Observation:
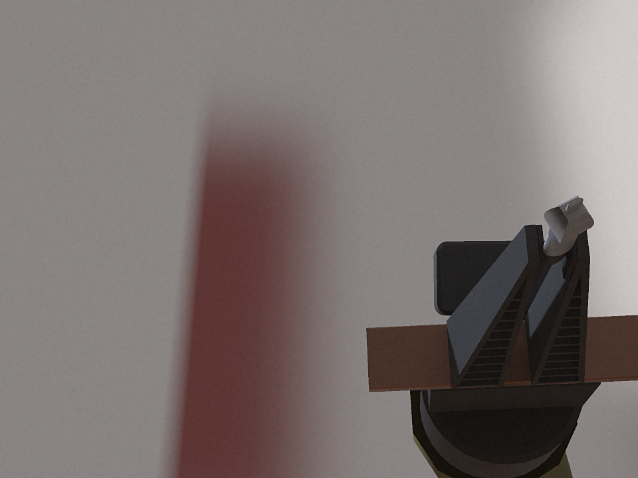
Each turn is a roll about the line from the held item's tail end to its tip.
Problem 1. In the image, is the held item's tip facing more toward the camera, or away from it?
Toward
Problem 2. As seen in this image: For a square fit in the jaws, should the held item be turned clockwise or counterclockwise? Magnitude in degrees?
25° clockwise
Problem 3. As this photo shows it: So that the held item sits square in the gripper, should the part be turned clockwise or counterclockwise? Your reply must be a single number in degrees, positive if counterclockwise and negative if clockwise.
-25
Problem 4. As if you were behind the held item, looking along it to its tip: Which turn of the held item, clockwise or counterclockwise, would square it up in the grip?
Counterclockwise
